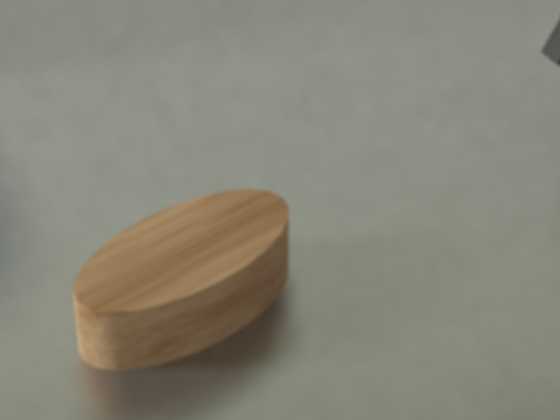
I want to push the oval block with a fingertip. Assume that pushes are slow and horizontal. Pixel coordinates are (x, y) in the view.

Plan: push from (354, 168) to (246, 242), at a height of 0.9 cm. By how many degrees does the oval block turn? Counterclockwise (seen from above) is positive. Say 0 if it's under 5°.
0

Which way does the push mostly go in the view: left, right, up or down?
left
